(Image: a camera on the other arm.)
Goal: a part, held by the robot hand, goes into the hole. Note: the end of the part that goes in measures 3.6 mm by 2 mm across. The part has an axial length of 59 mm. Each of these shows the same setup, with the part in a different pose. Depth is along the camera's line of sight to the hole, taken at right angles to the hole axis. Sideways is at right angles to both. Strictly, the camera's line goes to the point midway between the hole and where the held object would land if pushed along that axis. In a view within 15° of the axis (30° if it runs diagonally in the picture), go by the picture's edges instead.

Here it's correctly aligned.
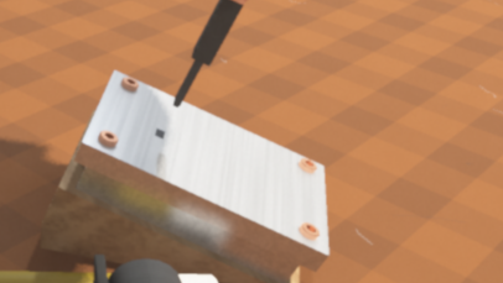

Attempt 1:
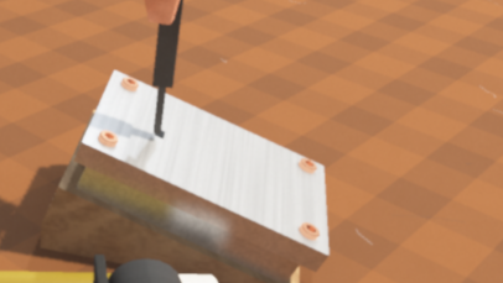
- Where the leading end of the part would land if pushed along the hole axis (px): (154, 137)
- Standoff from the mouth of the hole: 2 mm

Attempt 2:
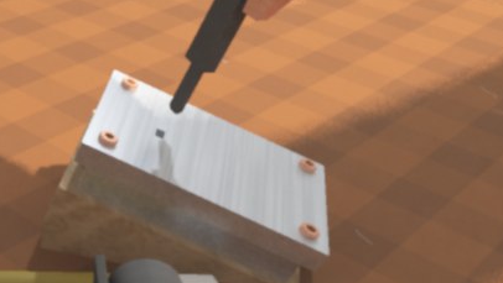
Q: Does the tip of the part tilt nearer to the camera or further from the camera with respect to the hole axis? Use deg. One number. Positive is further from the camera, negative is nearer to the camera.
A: 0
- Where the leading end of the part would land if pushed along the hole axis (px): (164, 129)
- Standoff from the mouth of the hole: 6 mm

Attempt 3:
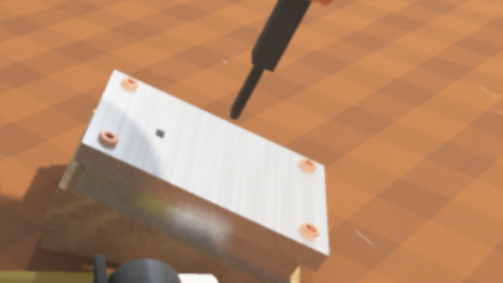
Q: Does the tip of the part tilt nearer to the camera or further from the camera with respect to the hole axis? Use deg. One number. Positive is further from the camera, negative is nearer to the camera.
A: 2
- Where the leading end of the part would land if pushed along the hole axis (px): (188, 190)
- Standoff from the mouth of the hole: 22 mm

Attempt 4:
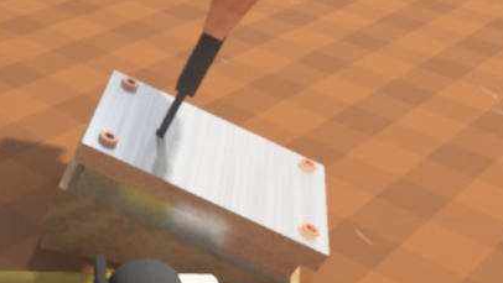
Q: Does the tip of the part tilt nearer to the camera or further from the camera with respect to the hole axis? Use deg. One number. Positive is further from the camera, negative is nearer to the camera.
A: 1
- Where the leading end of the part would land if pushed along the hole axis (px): (160, 133)
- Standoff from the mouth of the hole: 0 mm

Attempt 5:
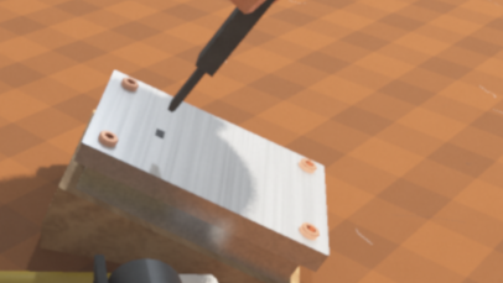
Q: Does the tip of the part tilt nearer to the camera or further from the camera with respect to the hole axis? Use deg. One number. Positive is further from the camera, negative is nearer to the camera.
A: 1
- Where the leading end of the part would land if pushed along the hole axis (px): (153, 141)
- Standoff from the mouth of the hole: 10 mm

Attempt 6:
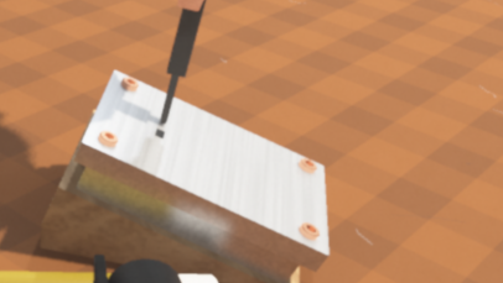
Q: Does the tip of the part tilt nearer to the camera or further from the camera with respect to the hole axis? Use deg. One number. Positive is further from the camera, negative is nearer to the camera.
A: -4
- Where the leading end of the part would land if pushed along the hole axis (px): (162, 123)
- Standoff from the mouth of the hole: 0 mm

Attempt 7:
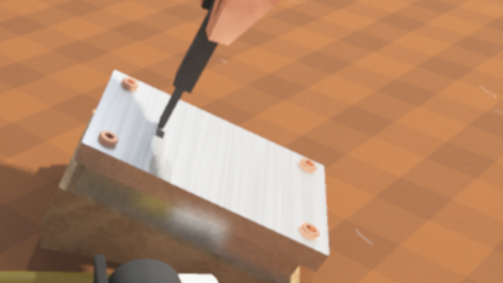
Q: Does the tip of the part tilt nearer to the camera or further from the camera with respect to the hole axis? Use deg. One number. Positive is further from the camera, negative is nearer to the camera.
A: 6
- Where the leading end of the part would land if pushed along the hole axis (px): (159, 126)
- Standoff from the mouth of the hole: 0 mm
